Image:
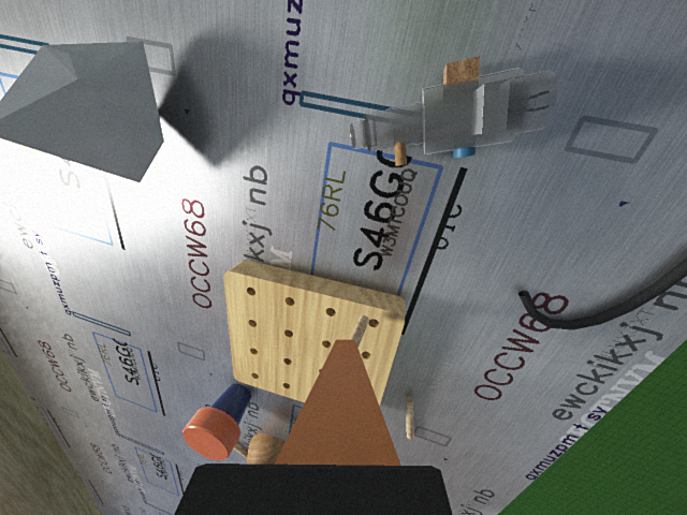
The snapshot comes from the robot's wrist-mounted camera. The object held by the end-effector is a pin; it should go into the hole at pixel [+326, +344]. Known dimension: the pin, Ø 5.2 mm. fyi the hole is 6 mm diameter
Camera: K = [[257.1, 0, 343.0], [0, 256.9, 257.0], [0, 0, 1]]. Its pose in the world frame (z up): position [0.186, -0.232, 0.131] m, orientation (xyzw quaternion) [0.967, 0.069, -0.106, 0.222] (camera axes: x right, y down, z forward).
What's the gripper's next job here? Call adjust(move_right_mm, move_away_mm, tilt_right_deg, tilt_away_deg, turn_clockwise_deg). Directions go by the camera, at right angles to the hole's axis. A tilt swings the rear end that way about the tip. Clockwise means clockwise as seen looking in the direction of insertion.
adjust(-15.7, 33.5, 6, 2, 0)
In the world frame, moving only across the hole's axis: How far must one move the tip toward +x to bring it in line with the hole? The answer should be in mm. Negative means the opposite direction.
-21.1
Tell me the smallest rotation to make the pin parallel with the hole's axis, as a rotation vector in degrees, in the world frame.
[3, 5, 0]
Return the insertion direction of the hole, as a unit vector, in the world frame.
[0.00, 0.00, -1.00]
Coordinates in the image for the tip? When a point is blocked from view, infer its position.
(364, 319)
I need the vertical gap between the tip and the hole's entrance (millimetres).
6.2
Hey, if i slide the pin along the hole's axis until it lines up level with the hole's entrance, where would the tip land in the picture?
(366, 312)
